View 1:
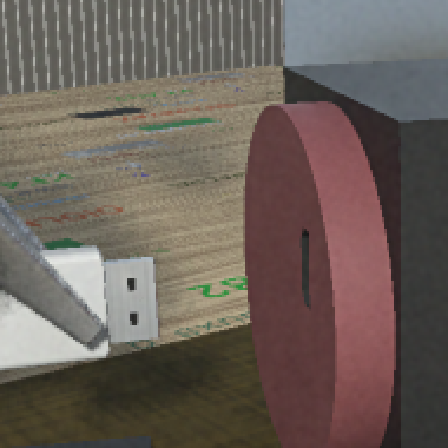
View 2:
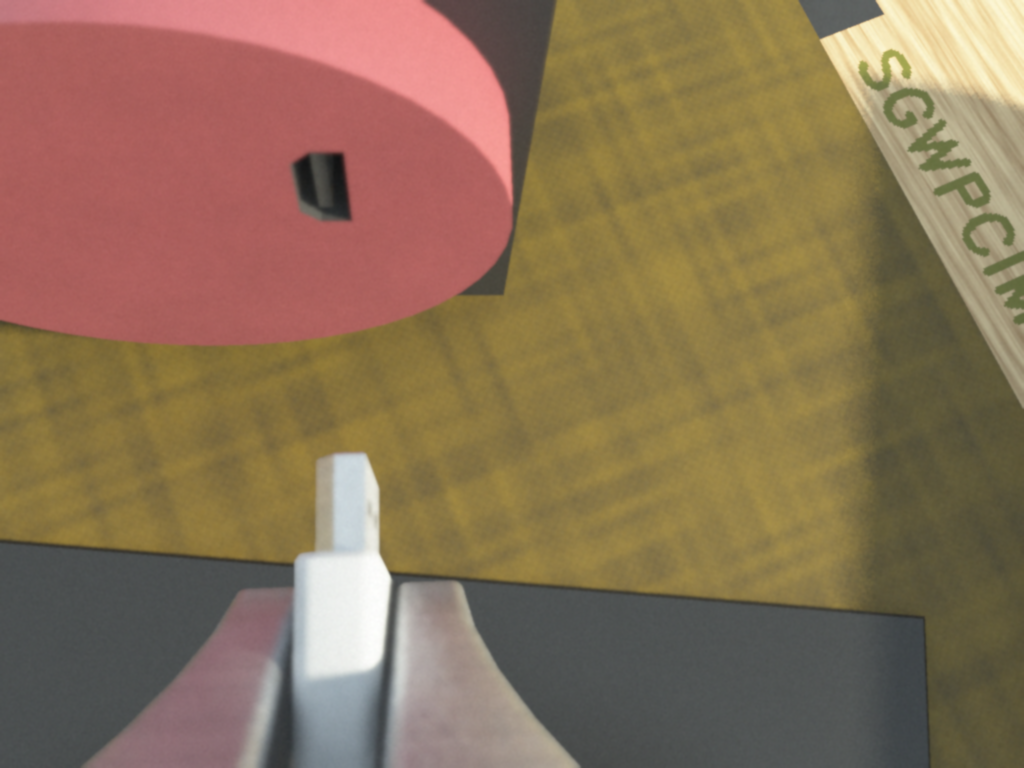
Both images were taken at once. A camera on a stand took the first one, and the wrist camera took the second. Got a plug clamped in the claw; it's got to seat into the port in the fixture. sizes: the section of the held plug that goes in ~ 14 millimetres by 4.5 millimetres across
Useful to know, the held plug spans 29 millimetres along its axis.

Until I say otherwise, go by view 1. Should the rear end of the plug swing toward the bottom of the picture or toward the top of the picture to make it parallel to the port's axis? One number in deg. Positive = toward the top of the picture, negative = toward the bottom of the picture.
+1
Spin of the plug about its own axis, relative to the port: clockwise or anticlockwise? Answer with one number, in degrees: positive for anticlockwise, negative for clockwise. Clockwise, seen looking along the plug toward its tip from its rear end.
+3
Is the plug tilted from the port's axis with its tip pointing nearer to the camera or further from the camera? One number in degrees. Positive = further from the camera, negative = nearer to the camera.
0
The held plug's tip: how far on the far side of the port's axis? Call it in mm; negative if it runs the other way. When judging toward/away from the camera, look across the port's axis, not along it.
-1.9
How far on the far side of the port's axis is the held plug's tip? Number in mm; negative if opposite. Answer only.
-1.9
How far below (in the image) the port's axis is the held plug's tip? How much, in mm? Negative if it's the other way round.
+2.5
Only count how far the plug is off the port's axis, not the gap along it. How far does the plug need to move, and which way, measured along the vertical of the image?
2.5 mm toward the top
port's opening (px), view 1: (305,267)
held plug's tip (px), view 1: (155,295)
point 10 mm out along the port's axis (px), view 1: (251,272)
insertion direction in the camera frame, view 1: [0.96, -0.08, 0.27]
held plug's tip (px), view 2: (347,470)
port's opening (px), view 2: (321,188)
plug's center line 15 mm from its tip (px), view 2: (347,635)
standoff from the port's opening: 27.9 mm
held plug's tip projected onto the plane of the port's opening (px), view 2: (349,197)
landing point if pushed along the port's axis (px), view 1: (309,280)
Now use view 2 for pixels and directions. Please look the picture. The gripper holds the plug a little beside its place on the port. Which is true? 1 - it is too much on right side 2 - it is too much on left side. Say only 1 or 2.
1
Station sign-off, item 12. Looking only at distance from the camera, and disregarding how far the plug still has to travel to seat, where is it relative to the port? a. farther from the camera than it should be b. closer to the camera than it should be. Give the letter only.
a
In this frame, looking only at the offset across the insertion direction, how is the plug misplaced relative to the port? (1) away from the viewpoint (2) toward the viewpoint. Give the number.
1
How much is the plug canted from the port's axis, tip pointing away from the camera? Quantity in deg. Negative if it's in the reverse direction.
-1
